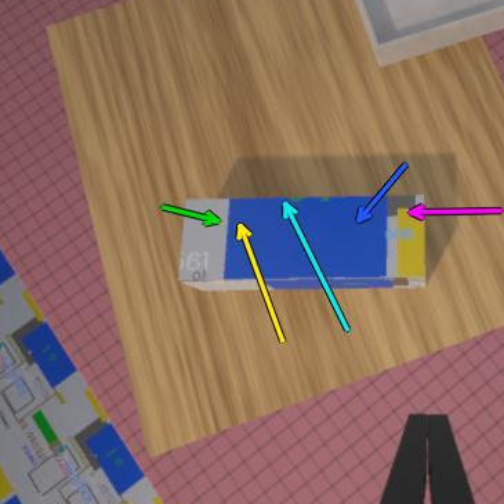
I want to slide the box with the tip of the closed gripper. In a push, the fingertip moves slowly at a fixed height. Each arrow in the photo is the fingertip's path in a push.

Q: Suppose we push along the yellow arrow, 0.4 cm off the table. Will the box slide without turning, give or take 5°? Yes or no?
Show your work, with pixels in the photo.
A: The push goes from (282, 340) to (240, 225).
In the photo, it goes mostly up.
The center of mass is at (308, 244). Projected to the push's height, it's at (312, 249).
The push's line passes left of the center of mass.
Pushing up, left of the center of mass, turns it clockwise.
Answer: No
